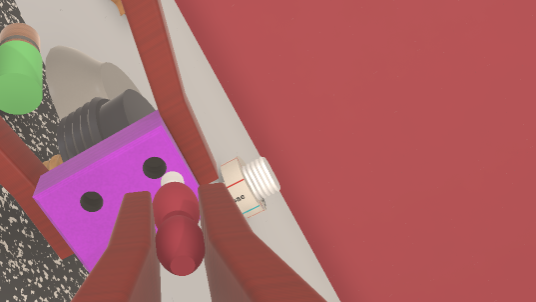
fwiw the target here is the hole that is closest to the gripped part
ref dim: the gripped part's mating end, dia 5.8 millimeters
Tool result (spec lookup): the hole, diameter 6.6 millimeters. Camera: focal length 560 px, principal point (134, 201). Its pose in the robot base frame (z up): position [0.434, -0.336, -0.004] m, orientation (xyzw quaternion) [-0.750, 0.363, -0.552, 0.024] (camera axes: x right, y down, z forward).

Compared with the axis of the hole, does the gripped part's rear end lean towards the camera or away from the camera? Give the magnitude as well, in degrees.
0.4° away
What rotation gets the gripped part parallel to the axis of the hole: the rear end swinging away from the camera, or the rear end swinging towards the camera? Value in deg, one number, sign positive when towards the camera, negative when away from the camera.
0.4
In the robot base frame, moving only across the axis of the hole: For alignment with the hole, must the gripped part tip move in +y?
yes
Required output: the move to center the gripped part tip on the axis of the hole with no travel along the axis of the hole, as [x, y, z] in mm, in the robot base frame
[-0.6, 1.1, -4.2]
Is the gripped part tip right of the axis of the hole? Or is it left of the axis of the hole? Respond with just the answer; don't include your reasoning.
right
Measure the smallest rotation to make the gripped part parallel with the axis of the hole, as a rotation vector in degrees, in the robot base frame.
[0, 0, 0]
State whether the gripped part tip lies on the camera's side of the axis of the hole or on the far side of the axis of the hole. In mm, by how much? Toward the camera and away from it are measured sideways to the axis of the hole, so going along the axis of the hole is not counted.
1 mm to the camera's side
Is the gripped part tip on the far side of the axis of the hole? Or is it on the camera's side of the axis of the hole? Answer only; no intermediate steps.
camera's side
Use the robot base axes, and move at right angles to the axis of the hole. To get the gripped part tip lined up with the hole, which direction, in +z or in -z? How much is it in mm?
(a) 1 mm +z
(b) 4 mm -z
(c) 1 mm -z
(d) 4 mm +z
b
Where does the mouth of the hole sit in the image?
(154, 167)
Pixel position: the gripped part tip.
(172, 181)
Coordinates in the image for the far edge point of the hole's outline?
(155, 178)
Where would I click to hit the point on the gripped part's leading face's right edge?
(183, 180)
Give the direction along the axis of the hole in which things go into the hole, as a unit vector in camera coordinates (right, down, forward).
[0.01, -0.45, 0.89]
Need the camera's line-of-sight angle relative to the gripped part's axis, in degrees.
25.3
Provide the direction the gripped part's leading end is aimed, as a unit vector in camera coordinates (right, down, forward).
[0.01, -0.46, 0.89]
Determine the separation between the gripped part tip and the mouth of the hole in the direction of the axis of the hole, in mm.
12
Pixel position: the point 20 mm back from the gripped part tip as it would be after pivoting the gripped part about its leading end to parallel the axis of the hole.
(177, 219)
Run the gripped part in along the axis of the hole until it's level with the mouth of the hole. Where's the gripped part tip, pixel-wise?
(169, 162)
